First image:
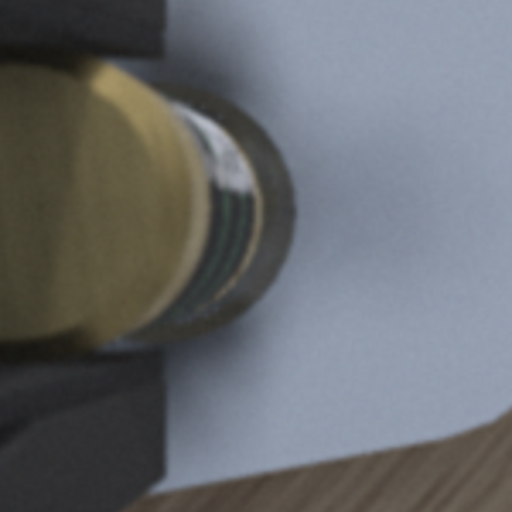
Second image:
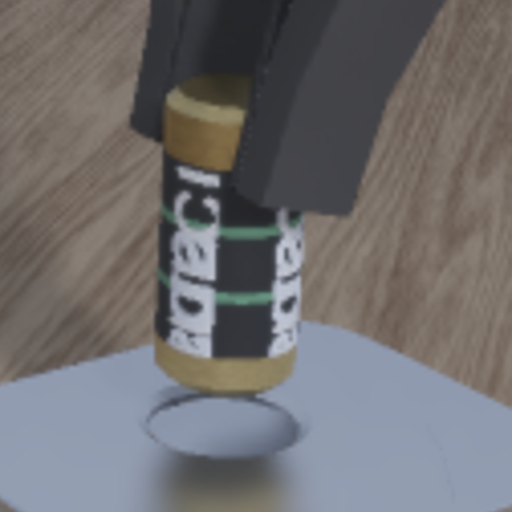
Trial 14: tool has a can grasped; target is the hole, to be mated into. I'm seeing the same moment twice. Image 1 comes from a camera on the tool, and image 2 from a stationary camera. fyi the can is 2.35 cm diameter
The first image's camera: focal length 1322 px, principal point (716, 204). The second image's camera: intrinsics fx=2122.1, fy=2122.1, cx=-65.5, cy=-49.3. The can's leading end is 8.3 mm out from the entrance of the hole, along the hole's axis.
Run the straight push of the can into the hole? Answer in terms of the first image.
Yes. It's lined up and straight, so slide it straight in.
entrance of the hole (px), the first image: (160, 212)
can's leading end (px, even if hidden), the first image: (148, 212)
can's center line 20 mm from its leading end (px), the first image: (105, 209)
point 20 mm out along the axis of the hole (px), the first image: (128, 213)
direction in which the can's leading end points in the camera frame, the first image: [-0.22, 0.02, 0.97]
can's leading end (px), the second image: (223, 371)
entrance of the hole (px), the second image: (222, 417)
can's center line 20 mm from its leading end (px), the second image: (229, 259)
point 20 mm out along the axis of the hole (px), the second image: (224, 306)
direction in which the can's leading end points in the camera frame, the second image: [-0.02, 0.97, 0.23]
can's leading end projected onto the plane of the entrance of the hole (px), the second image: (222, 417)
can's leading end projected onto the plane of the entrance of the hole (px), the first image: (160, 212)
